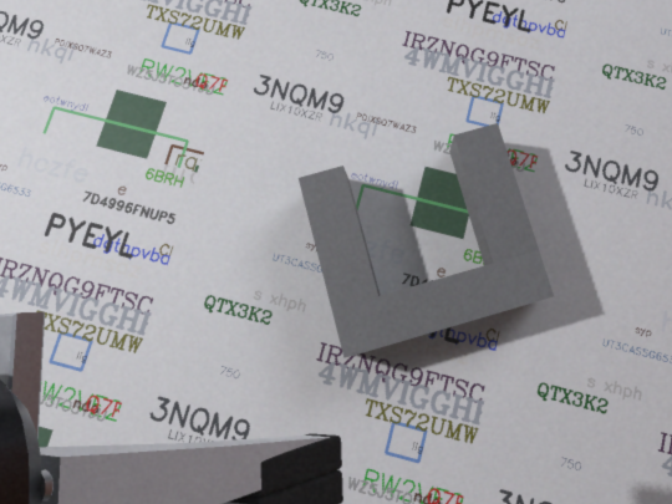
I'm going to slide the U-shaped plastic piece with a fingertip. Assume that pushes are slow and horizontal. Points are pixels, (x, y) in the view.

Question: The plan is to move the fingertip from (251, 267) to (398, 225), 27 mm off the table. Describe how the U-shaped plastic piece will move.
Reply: It slides, and turns clockwise by about 15° (seen from above).
